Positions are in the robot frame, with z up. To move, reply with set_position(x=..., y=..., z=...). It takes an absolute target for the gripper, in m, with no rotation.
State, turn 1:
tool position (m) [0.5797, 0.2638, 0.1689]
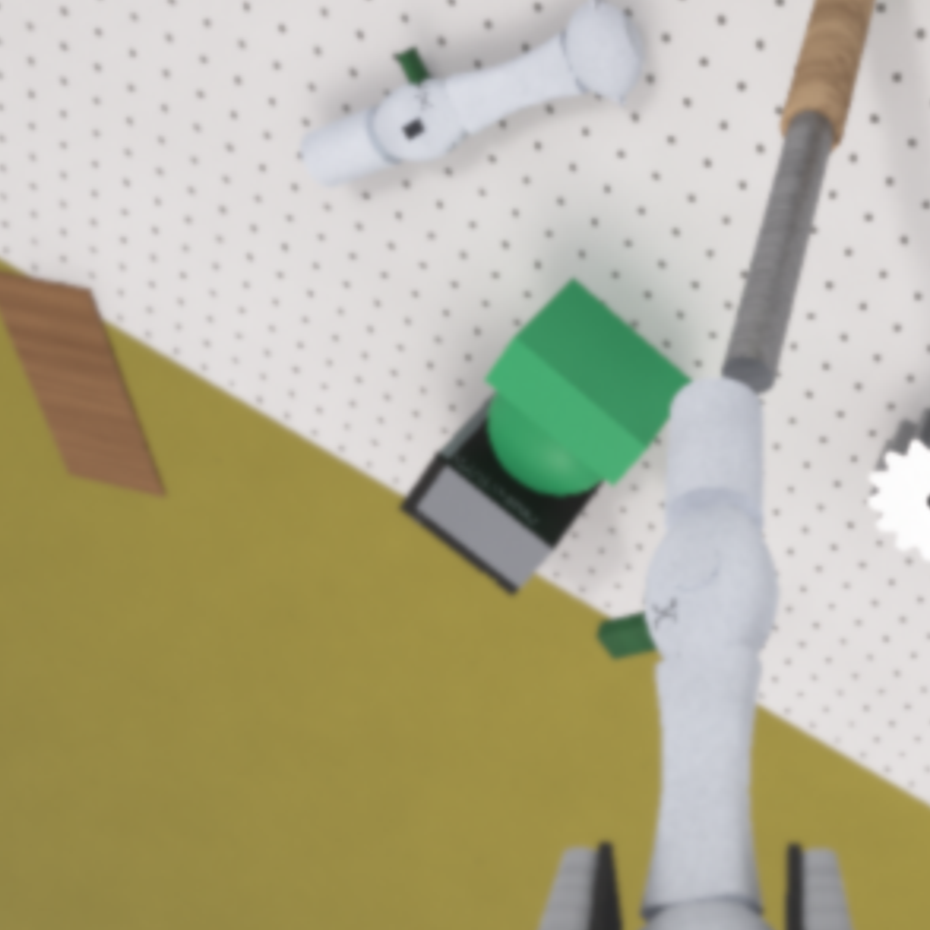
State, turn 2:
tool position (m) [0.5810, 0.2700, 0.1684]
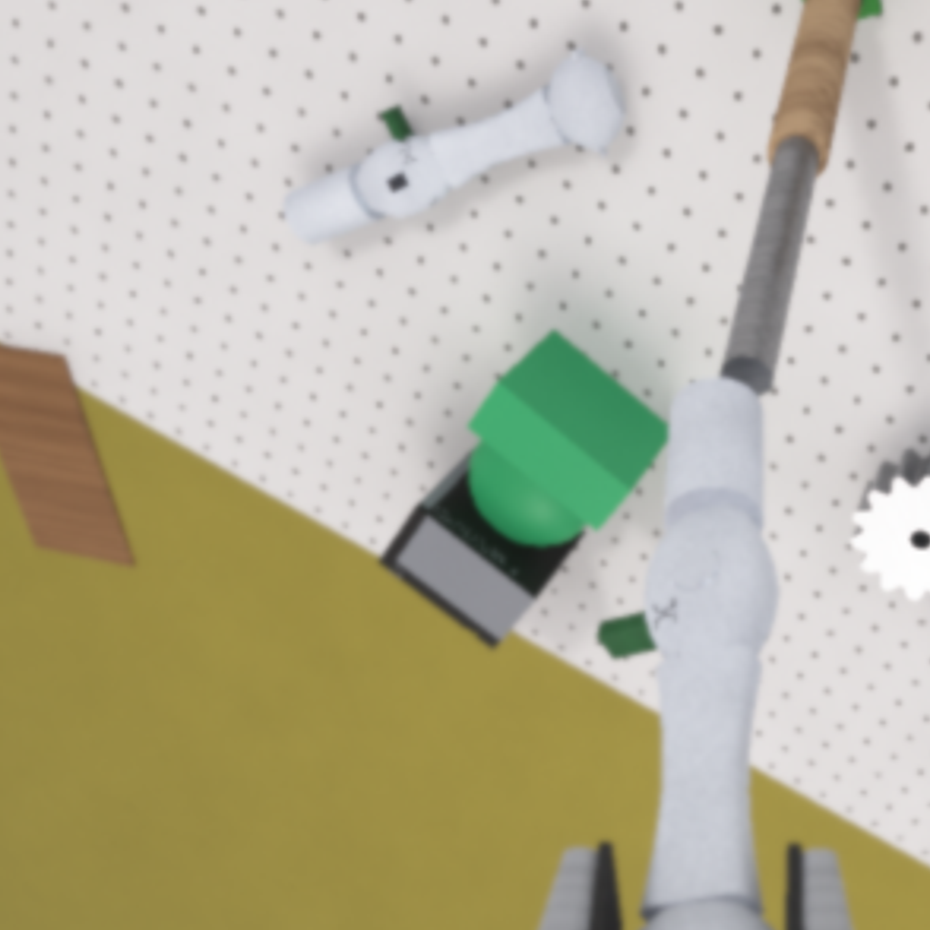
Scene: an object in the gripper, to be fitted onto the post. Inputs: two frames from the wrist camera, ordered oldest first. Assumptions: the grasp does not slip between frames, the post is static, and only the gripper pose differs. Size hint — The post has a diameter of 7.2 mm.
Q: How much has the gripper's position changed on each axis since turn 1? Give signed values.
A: [0.0013, 0.0062, -0.0005]
